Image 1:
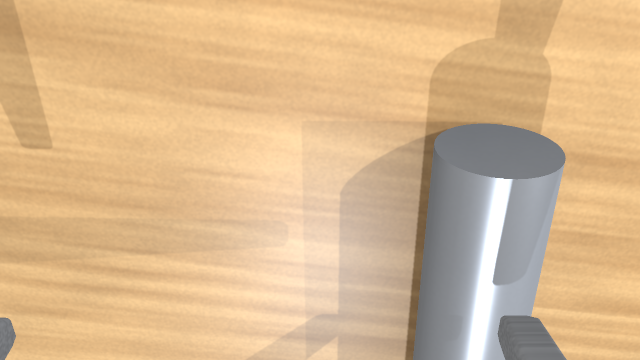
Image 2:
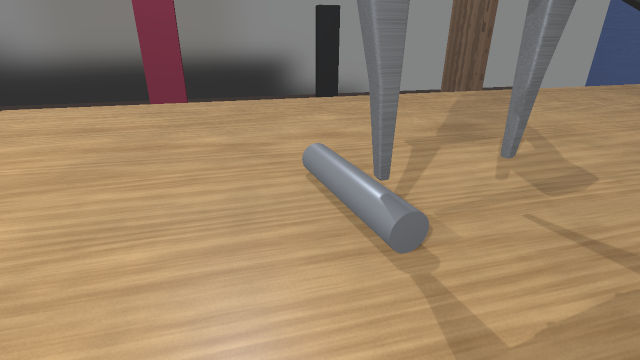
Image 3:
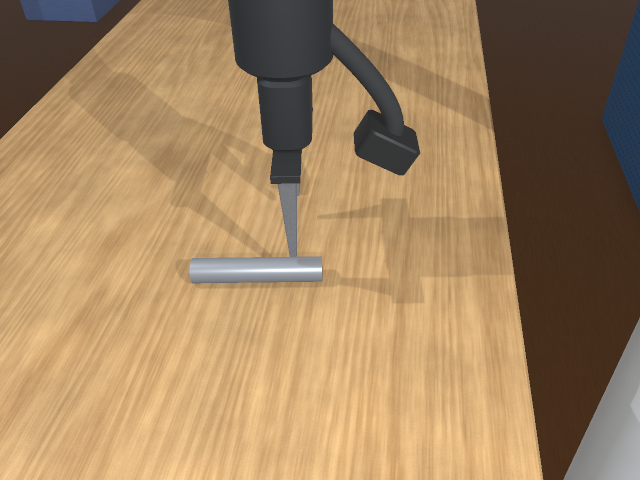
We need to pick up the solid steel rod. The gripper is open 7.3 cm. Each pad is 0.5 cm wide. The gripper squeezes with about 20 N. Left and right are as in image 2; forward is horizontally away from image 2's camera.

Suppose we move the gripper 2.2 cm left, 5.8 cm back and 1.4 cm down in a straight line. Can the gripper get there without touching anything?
Yes.
